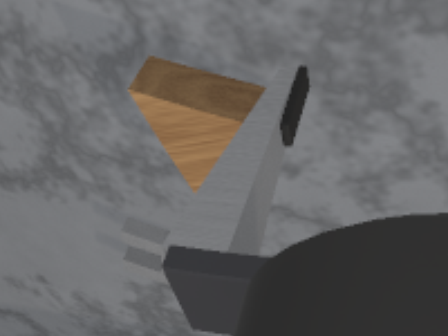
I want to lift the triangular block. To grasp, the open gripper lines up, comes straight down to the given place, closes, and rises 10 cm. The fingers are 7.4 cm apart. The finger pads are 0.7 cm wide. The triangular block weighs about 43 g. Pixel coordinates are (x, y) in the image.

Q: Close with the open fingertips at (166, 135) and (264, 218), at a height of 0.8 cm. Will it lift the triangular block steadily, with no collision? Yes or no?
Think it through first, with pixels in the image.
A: Way in: clear.
The fingers overlap it by 2.0 cm from their tips.
They meet a corner or a slope.
That's too steep for friction to hold.
Answer: No
